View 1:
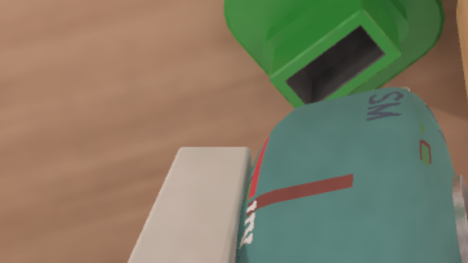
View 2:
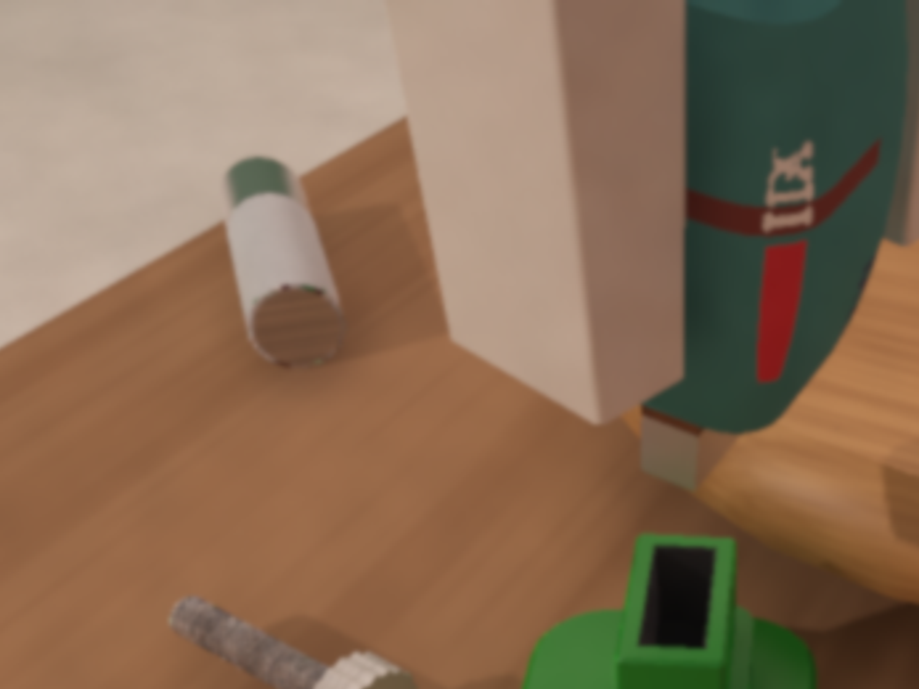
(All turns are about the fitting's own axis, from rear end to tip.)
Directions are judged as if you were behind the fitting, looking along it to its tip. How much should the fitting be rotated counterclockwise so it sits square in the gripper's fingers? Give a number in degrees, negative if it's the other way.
-15
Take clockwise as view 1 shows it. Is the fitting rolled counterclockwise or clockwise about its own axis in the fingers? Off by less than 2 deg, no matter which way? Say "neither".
counterclockwise
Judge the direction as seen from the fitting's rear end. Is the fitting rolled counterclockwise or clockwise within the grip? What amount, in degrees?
counterclockwise, 15 deg
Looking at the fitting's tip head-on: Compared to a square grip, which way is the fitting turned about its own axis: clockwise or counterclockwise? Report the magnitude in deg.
clockwise, 15 deg
